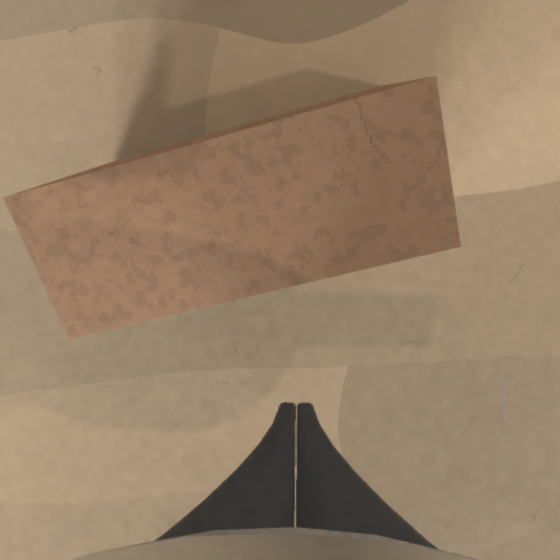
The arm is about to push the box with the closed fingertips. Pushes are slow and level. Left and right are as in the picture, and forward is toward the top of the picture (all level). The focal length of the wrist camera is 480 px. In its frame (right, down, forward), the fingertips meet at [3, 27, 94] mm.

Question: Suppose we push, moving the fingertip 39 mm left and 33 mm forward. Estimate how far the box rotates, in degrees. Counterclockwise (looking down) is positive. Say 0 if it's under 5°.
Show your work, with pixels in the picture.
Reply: The push goes from [296, 415] to [78, 252].
In the picture, it goes mostly left.
The center of mass is at [247, 194]. Projected to the push's height, it's at [240, 207].
The push's line passes below the center of mass.
Pushing left, below the center of mass, turns it clockwise.
Answer: -23
